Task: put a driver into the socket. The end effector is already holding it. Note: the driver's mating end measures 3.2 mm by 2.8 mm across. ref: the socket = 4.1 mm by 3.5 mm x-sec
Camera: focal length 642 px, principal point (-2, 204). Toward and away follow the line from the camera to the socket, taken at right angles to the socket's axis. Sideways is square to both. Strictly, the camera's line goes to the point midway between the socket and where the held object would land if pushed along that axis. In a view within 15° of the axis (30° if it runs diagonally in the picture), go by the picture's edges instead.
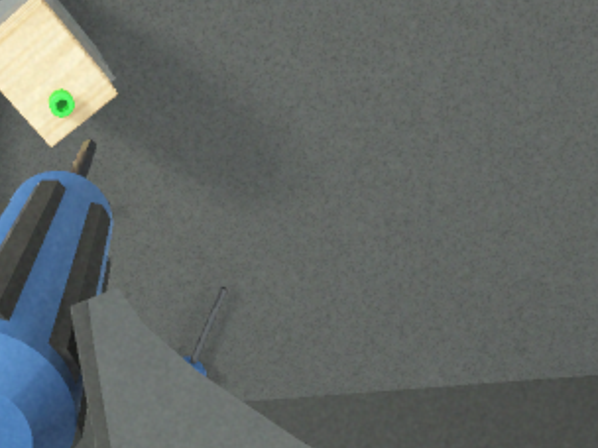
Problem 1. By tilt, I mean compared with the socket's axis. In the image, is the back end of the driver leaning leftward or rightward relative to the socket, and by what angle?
Leftward, 10.6°
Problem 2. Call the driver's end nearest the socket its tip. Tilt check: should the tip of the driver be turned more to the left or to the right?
left
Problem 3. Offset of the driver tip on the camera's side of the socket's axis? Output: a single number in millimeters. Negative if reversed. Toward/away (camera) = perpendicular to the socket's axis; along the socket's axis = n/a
3
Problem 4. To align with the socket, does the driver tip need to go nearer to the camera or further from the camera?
Further
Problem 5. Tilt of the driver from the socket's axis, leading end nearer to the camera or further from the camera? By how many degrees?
9.7 degrees further
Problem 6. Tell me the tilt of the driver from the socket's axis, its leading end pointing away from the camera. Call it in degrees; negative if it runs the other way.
9.7
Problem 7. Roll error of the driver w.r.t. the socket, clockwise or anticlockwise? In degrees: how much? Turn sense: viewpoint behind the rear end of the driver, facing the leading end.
Hard to tell from this view: somewhere between 40.0 degrees clockwise and 1.0 degrees anticlockwise. I'd look again from closer, or from another side.
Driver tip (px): (89, 146)
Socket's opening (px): (62, 105)
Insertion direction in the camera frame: [0.00, -0.42, 0.91]
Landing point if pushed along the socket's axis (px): (69, 91)
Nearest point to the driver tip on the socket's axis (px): (80, 163)
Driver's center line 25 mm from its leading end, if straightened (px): (108, 194)
